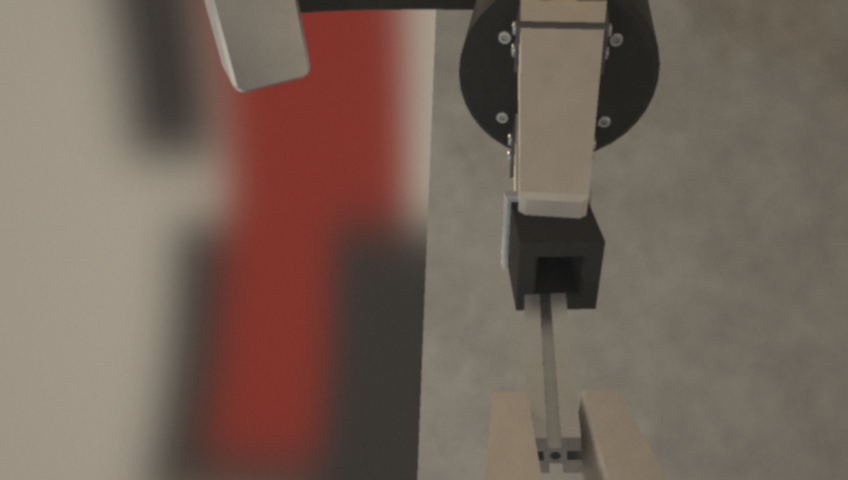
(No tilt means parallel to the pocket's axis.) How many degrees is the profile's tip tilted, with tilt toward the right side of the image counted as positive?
6°

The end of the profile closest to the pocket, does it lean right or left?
It leans right.

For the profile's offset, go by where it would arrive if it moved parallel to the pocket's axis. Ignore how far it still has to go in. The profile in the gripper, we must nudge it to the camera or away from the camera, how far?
To the camera, 4 mm.

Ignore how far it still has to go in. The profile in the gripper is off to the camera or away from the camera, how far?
Away from the camera, 4 mm.

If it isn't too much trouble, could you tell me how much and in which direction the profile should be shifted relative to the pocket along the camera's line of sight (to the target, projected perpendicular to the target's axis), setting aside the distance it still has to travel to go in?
4 mm toward the camera

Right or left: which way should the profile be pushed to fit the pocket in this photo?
It should be pushed to the right.

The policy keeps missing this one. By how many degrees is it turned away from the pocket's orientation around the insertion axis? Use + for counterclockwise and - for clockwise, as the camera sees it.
7°

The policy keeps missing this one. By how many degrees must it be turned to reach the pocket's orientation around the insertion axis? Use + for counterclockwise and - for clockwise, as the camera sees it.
-7°

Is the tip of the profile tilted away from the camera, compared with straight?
Yes

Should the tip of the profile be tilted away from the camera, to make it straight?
No

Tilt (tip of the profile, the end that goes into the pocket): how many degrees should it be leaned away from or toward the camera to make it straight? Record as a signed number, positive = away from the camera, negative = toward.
-2°

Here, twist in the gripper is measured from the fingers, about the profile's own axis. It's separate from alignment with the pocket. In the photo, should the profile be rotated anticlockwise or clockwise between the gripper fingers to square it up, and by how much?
It should be rotated 7° clockwise between the fingers.

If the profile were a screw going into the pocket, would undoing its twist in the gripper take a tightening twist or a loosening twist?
It would take a tightening twist of 7 degrees.
